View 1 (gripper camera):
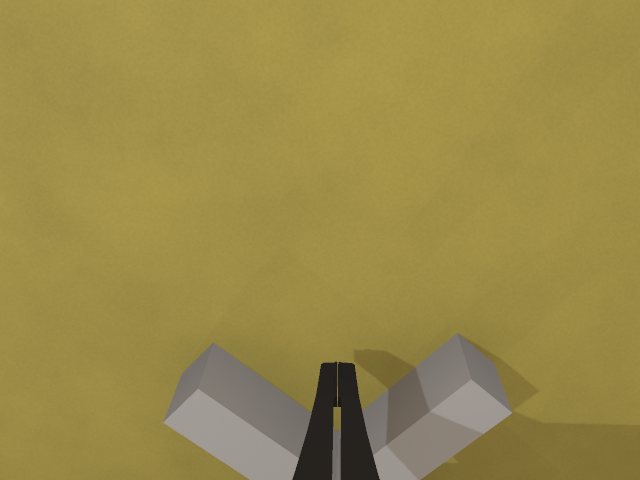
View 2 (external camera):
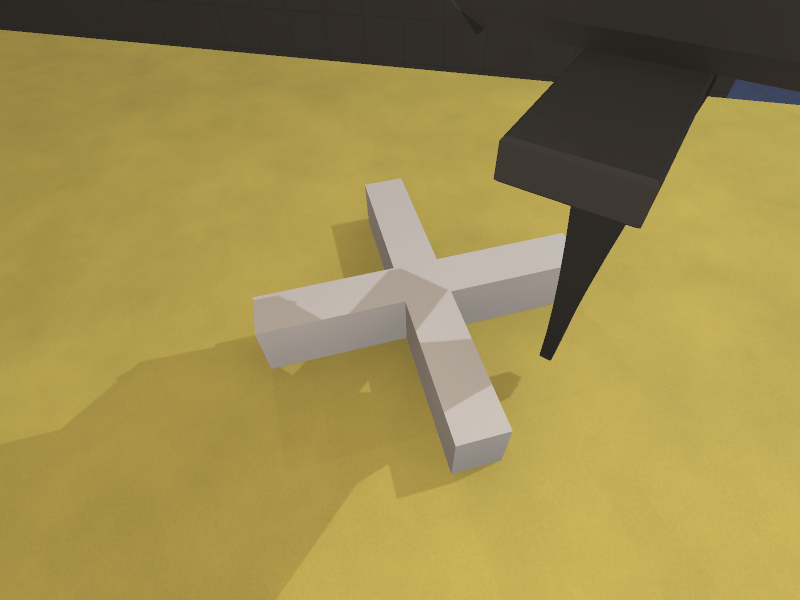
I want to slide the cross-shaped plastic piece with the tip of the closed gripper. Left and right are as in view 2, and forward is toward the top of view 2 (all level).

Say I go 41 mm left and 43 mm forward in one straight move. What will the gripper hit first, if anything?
The cross-shaped plastic piece
